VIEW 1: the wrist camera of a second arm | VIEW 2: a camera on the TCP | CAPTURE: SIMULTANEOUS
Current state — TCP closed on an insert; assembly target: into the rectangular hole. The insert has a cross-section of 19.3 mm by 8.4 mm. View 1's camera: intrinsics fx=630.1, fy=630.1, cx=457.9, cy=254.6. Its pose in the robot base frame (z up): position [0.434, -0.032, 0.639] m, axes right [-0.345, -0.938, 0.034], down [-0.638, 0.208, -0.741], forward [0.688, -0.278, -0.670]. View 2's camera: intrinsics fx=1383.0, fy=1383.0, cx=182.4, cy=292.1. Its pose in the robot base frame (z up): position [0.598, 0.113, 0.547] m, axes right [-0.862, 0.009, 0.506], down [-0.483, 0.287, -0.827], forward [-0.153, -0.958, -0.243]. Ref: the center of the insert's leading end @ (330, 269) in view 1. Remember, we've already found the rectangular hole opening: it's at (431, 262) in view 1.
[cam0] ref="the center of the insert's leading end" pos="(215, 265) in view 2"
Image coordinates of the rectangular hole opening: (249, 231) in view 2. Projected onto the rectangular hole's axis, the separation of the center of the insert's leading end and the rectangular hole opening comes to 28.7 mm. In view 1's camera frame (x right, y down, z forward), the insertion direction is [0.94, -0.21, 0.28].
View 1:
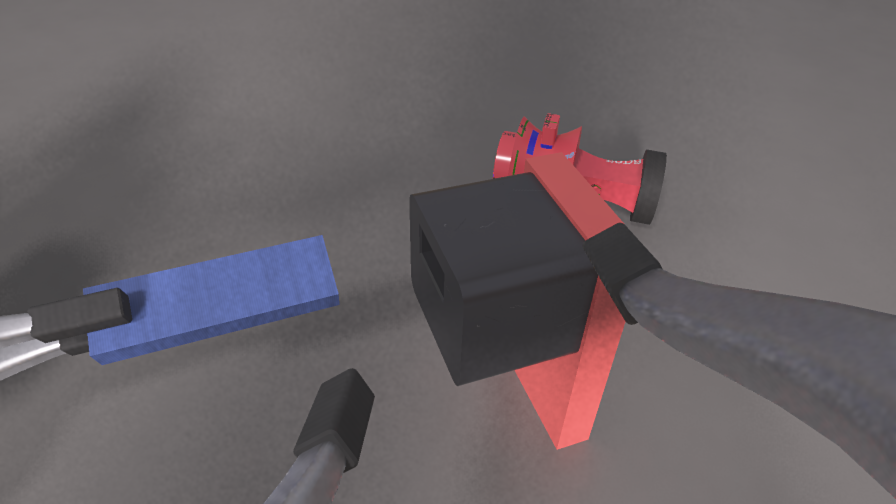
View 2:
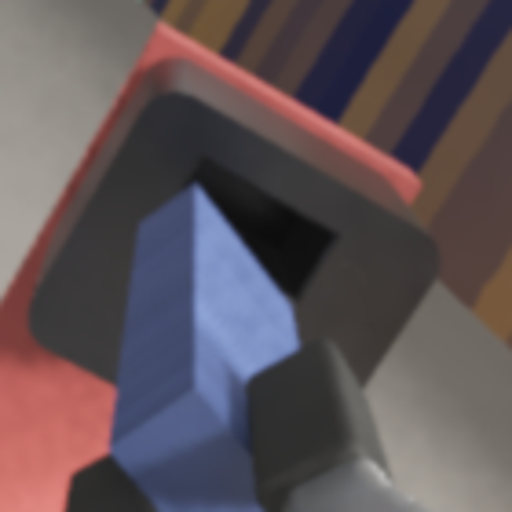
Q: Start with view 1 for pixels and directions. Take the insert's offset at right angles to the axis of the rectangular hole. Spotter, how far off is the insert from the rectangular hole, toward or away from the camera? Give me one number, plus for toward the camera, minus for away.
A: -5 mm
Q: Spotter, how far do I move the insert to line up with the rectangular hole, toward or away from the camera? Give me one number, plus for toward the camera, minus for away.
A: +5 mm
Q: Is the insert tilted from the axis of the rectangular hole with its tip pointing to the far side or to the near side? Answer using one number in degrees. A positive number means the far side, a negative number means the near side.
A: -1
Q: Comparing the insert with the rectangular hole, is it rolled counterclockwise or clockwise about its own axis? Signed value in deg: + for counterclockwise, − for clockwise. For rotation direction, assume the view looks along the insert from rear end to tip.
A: -23
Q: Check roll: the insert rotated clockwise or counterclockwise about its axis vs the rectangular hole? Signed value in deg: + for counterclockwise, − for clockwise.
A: -23
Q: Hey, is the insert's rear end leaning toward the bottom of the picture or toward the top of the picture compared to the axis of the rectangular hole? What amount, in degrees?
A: down, 1°
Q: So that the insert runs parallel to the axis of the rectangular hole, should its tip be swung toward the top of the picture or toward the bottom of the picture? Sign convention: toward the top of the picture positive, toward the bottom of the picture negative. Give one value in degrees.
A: -1
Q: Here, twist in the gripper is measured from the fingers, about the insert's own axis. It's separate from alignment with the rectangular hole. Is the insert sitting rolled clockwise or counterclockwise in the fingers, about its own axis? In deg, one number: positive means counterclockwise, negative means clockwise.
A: 6
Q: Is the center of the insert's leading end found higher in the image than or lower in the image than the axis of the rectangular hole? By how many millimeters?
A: higher, 4 mm
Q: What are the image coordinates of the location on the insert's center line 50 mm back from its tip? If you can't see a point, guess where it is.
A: (148, 313)
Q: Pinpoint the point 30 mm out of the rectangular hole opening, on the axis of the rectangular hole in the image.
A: (330, 285)
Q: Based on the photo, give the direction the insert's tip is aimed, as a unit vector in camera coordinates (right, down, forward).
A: [0.94, -0.23, 0.26]
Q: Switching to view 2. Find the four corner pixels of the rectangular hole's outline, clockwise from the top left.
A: (201, 159), (335, 237), (294, 301), (161, 226)
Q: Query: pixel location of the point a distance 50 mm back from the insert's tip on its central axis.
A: (223, 435)
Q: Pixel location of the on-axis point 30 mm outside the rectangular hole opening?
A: (262, 292)
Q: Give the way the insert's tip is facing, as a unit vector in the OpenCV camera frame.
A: [0.01, -0.31, 0.95]
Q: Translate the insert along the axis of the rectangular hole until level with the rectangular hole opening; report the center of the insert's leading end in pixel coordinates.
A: (208, 210)
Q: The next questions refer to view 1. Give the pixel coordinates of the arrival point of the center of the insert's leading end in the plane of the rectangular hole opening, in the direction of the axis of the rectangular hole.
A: (424, 249)
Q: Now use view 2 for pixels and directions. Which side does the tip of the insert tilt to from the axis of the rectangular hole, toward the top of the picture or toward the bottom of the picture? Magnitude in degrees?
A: up, 2°
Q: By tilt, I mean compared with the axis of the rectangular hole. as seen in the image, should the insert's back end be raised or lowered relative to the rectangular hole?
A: it should be raised.
